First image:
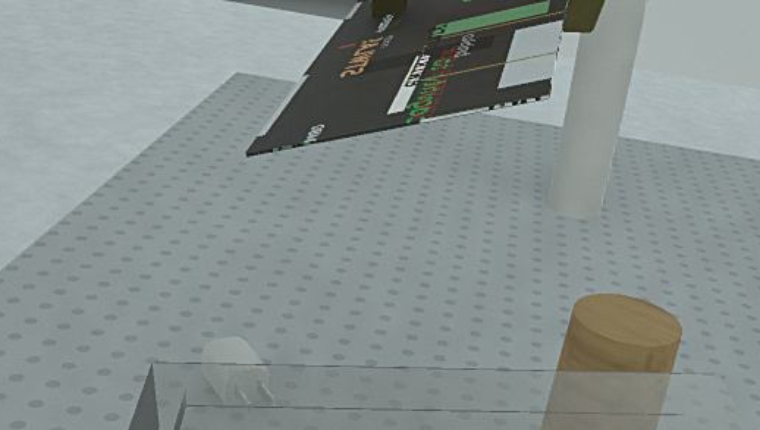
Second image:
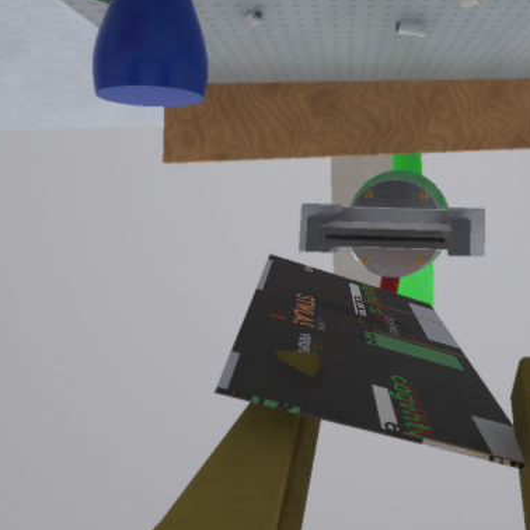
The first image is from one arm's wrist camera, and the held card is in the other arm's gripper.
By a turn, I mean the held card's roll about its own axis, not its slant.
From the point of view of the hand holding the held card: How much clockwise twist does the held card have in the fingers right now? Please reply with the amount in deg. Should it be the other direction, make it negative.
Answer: 19
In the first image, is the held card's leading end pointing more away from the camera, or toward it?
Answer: Toward
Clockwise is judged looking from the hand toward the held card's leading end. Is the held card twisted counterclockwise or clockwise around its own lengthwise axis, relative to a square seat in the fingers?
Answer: Clockwise
